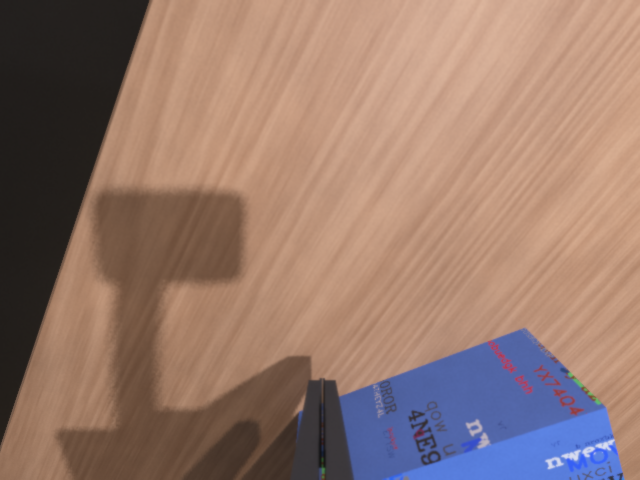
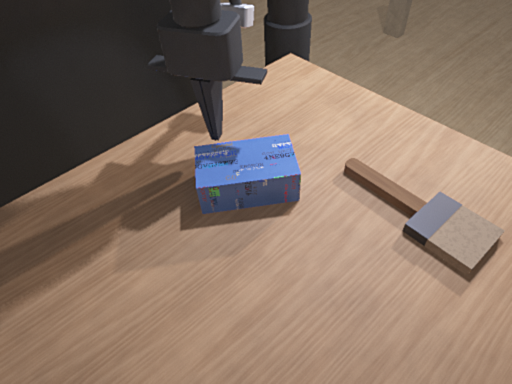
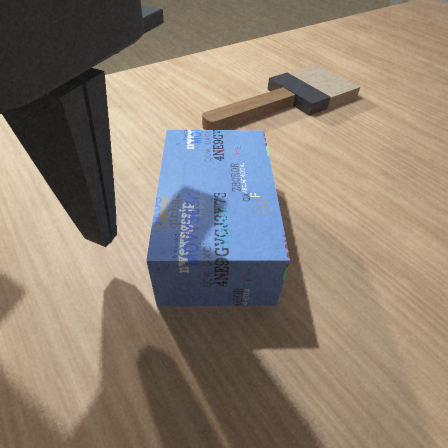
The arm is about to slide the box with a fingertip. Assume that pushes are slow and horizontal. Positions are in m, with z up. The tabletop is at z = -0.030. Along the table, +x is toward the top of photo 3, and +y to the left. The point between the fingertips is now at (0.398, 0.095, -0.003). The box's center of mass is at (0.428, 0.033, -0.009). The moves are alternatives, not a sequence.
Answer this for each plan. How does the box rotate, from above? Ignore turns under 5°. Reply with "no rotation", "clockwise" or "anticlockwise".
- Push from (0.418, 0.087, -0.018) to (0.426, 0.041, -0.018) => no rotation
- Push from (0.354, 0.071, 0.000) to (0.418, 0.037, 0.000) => no rotation
